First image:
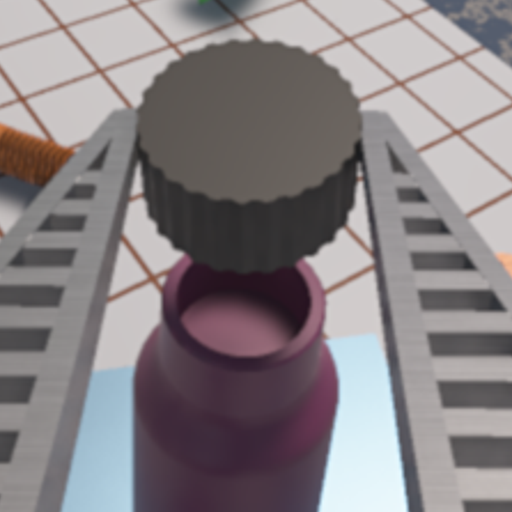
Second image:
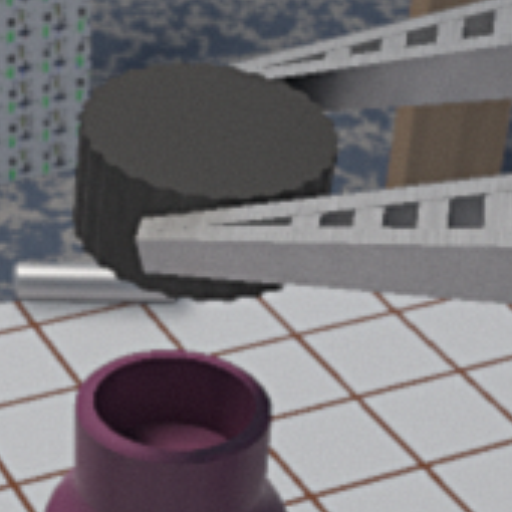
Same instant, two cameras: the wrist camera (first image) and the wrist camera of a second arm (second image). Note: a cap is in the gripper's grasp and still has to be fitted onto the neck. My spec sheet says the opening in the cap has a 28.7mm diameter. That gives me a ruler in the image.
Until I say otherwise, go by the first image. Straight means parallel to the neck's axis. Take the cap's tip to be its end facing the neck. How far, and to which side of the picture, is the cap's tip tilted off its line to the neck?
3.7° to the right

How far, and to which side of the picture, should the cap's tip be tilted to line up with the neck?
3.7° to the left

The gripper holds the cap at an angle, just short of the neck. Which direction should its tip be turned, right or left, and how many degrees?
Left, 3.7 degrees

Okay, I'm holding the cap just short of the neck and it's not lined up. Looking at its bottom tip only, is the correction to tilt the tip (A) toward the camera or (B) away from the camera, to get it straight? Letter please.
A

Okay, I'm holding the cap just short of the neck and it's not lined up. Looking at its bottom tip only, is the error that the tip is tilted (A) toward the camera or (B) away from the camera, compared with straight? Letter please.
B

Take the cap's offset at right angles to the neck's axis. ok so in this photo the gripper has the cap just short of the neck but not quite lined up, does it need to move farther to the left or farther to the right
farther to the right

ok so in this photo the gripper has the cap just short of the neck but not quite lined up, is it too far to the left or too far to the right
too far to the left

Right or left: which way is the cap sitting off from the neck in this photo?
left

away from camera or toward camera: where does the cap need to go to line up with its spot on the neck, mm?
away from camera, 1.8 mm
